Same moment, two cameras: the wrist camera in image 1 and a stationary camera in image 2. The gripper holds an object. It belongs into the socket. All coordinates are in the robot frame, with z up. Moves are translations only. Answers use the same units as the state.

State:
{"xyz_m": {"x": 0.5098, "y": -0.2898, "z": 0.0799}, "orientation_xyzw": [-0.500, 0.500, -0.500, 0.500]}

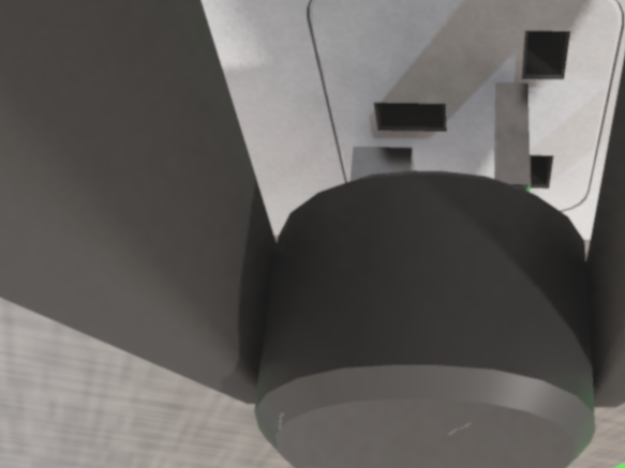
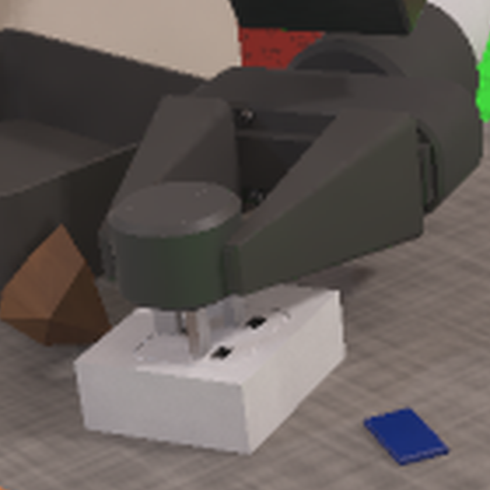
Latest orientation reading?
[-0.500, 0.500, -0.500, 0.500]
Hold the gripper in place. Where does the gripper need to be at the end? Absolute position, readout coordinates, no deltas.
{"x": 0.5098, "y": -0.2898, "z": 0.0799}
